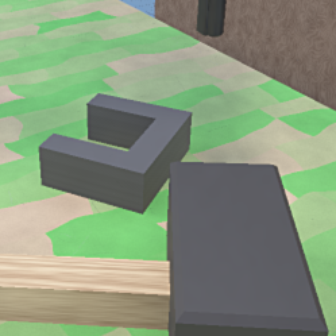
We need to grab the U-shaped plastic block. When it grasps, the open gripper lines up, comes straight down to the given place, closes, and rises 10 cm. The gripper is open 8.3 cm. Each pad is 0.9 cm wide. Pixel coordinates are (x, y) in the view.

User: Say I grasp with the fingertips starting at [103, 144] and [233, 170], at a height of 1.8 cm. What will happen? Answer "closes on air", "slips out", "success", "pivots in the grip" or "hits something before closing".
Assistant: success
